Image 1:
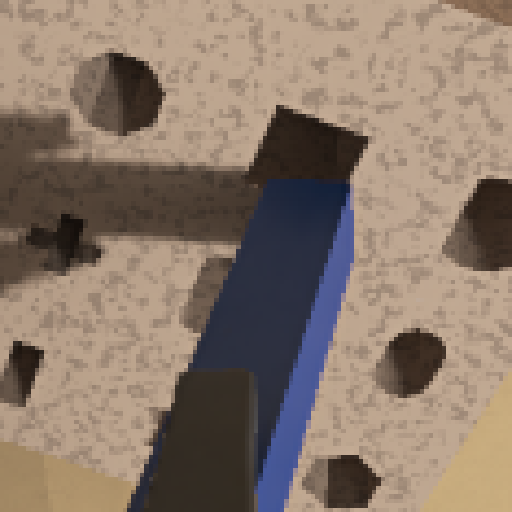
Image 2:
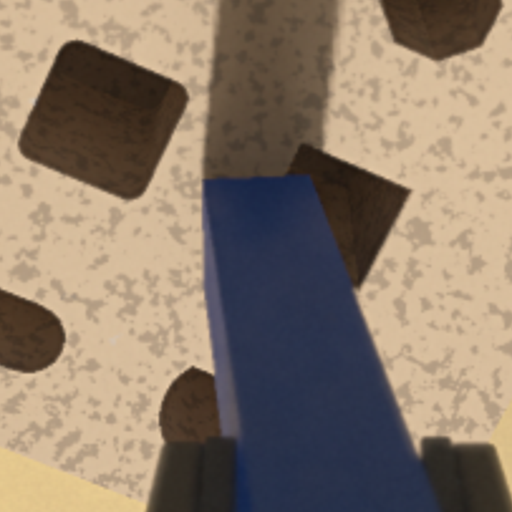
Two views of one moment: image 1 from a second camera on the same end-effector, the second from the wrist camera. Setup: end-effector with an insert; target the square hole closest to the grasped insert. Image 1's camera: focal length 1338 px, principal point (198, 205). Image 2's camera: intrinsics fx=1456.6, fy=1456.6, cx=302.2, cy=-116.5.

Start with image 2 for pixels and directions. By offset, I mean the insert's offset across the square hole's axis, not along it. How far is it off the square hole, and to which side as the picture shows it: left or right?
8 mm to the left

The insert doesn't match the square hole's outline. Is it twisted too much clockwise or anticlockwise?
anticlockwise

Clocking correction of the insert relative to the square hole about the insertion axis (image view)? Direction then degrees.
CW 24.8 deg

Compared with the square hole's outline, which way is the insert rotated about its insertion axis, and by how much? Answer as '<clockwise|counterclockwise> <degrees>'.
counterclockwise 24.8

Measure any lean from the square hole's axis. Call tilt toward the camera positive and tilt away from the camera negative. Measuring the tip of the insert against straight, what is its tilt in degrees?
-6.3°

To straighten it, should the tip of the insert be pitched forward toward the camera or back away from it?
The tip should be pitched forward toward the camera.

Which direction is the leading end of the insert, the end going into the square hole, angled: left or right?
left
